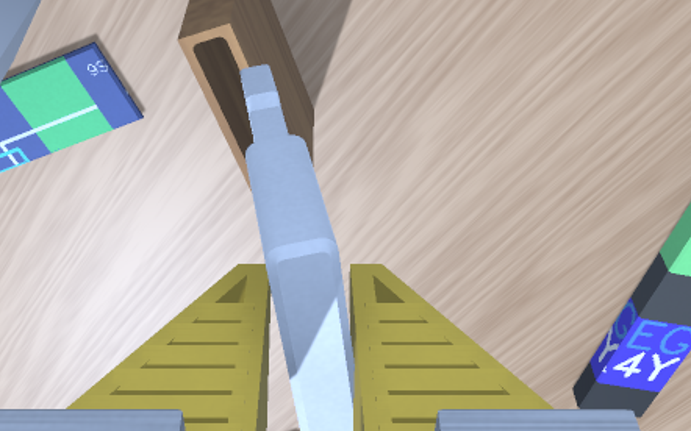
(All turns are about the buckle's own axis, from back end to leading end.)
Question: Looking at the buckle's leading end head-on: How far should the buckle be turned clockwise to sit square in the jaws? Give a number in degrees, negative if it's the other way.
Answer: -7
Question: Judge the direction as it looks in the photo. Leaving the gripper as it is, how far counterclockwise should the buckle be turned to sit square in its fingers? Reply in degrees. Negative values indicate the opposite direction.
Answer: -7
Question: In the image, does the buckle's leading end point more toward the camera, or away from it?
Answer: Away
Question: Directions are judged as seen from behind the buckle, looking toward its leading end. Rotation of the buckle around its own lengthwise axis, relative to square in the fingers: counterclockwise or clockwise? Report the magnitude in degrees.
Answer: Counterclockwise, 7 degrees
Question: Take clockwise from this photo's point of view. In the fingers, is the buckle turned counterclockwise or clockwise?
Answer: Counterclockwise
